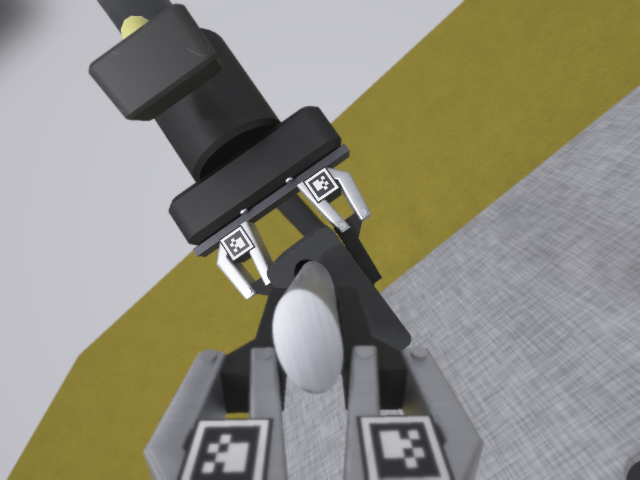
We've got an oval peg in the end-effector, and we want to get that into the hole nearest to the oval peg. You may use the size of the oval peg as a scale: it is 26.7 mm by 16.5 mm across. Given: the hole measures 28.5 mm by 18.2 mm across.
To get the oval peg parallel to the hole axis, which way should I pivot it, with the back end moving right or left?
right
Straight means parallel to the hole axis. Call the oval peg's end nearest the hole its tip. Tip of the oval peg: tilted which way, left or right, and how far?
2° to the right
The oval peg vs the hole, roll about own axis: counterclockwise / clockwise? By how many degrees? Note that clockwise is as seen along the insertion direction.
21° clockwise
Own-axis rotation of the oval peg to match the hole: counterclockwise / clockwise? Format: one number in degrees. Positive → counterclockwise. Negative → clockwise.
21
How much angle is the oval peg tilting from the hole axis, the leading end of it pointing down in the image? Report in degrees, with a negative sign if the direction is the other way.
2
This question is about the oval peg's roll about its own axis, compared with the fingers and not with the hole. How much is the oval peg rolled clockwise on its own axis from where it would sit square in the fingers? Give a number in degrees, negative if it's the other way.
-15
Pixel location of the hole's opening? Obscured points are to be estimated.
(314, 282)
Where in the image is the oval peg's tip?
(316, 287)
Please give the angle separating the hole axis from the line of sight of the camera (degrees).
10
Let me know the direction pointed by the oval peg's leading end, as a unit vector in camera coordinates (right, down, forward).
[0.02, -0.02, 1.00]
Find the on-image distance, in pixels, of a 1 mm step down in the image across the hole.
1.8
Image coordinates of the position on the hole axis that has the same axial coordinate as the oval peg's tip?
(314, 289)
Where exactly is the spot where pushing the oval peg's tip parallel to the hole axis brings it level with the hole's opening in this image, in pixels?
(316, 280)
